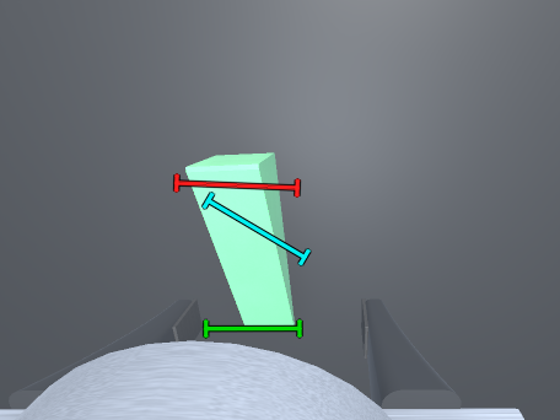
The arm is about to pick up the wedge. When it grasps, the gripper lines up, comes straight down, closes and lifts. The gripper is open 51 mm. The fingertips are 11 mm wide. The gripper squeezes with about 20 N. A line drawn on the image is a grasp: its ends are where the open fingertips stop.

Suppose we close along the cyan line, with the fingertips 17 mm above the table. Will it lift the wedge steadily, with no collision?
No
